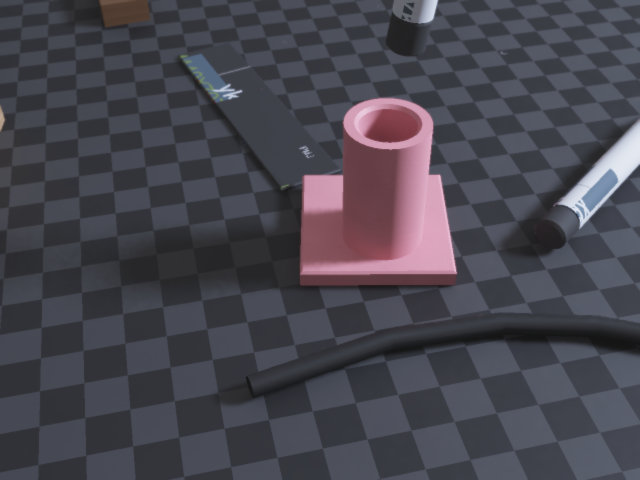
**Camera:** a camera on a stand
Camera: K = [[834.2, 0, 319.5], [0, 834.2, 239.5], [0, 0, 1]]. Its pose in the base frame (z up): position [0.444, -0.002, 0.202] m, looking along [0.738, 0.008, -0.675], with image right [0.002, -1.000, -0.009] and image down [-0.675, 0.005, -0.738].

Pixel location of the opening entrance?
(388, 122)

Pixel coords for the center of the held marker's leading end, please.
(404, 47)

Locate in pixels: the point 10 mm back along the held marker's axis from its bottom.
(411, 17)

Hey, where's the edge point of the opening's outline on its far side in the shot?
(389, 106)

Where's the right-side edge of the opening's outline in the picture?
(418, 124)

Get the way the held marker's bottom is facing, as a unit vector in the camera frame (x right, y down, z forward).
[-0.13, 0.73, 0.67]

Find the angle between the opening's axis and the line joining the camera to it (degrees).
56°

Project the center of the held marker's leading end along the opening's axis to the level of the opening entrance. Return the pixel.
(400, 110)

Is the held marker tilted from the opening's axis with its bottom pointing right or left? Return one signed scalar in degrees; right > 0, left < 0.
-8

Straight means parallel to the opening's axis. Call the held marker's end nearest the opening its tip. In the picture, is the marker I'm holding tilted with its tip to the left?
Yes

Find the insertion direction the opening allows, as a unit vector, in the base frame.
[0.00, 0.00, -1.00]

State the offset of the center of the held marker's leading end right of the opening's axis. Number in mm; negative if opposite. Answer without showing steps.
4

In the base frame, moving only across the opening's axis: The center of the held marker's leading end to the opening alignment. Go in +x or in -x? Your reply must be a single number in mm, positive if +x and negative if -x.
-7

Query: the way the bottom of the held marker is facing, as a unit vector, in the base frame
[0.00, 0.14, -0.99]

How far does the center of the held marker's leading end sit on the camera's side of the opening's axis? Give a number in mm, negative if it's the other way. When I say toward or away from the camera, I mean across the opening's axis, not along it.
-7
